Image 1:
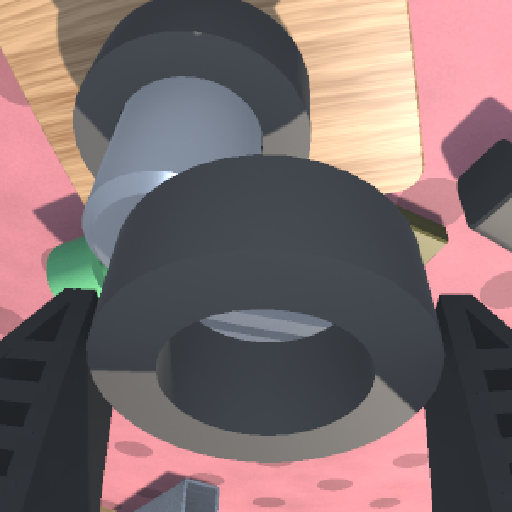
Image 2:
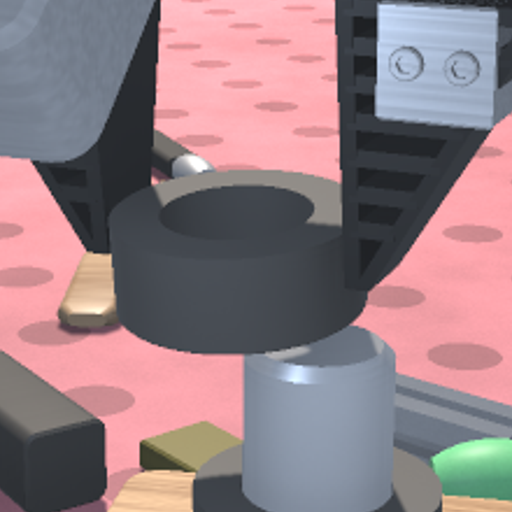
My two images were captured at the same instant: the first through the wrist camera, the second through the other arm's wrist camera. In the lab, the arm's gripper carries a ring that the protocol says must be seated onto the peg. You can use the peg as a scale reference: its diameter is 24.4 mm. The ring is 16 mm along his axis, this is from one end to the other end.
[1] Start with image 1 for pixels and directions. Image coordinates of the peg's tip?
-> (164, 249)
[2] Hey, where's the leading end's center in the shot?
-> (267, 283)
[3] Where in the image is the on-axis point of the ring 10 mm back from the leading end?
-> (265, 343)
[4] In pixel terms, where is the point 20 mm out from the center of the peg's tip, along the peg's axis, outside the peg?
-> (139, 375)
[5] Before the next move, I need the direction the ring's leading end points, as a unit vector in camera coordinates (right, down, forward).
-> [-0.03, -0.61, 0.80]
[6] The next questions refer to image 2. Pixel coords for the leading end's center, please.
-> (241, 302)
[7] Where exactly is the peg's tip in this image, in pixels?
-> (319, 343)
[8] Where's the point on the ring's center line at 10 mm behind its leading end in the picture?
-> (238, 244)
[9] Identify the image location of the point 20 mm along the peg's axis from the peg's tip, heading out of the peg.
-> (321, 222)
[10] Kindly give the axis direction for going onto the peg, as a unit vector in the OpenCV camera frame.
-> [0.00, 0.96, 0.28]
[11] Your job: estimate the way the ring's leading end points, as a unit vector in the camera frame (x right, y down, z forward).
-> [0.05, 0.94, 0.35]
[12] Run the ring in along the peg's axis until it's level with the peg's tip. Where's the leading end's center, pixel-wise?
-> (241, 327)
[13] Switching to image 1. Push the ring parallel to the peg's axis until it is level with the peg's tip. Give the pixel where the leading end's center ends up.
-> (268, 258)
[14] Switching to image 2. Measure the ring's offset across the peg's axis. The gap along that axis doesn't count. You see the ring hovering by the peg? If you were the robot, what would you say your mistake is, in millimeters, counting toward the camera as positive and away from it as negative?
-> -6.9 mm
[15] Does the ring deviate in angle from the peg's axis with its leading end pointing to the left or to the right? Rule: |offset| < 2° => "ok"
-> right
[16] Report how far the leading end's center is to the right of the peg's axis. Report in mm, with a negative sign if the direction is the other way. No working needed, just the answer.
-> -12.6
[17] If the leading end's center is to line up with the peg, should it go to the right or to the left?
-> right
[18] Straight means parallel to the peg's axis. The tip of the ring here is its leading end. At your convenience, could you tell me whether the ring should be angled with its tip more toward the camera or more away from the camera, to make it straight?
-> Toward
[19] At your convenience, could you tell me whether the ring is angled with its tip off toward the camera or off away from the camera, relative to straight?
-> Away
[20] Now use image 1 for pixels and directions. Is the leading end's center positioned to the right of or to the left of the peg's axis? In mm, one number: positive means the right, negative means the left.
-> 14.3
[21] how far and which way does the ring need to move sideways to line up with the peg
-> 14.3 mm left
